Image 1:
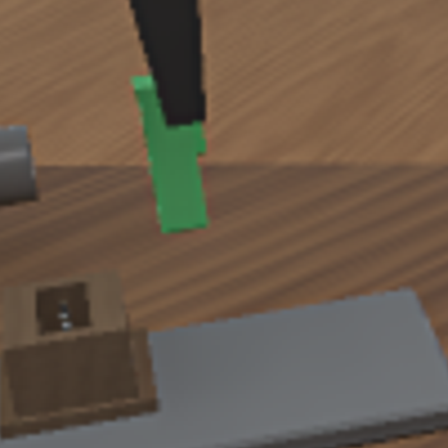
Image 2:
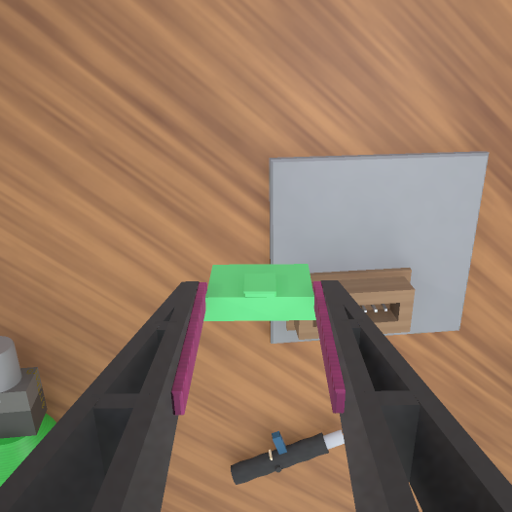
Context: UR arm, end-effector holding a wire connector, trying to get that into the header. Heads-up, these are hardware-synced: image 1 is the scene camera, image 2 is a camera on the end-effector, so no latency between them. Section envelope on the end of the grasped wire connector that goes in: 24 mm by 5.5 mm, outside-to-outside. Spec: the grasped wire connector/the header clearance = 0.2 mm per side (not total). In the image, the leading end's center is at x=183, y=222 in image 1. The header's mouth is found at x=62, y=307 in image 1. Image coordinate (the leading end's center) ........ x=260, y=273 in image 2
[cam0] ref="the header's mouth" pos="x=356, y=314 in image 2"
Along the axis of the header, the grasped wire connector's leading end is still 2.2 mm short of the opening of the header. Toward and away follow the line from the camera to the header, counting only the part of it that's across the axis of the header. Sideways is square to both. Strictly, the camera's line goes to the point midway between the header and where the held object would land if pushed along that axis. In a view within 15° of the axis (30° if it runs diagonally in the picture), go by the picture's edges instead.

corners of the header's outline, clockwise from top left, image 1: x=35, y=289, x=86, y=281, x=91, y=326, x=37, y=335
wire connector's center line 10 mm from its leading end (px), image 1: x=169, y=143
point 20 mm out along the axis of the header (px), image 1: x=32, y=142
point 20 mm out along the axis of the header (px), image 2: x=379, y=356
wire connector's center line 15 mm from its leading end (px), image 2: x=260, y=302
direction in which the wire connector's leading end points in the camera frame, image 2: [-0.01, -0.40, 0.92]
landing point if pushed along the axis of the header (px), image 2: x=259, y=269
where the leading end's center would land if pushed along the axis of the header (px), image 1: x=186, y=239
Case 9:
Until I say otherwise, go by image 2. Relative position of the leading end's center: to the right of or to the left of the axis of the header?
left
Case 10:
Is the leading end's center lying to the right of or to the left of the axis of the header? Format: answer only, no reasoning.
left
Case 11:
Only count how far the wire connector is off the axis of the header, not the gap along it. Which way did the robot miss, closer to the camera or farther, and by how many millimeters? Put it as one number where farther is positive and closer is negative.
-23.9 mm
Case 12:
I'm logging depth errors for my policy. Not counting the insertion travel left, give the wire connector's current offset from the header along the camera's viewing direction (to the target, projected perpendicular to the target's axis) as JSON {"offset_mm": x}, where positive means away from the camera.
{"offset_mm": -23.9}
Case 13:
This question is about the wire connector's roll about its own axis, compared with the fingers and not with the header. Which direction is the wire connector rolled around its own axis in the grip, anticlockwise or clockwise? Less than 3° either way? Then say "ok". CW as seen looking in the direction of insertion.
ok
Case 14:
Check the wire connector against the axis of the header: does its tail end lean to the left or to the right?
left
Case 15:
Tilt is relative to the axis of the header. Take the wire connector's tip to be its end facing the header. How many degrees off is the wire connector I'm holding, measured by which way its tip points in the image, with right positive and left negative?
5.9°
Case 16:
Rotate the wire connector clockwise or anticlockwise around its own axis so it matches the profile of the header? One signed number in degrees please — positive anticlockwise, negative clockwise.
0.0
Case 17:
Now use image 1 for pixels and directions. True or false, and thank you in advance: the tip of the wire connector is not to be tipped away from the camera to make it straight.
False
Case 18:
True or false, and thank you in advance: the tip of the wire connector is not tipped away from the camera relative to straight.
True
